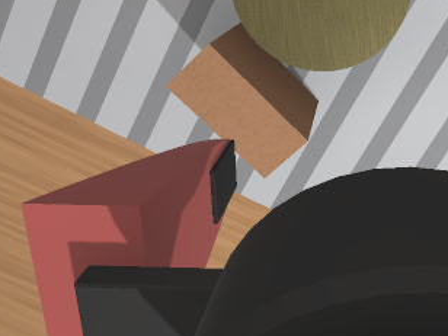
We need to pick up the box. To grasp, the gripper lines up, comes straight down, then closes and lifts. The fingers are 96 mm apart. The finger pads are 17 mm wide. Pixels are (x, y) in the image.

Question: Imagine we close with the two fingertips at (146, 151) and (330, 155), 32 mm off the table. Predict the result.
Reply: It slips out as the fingers close.
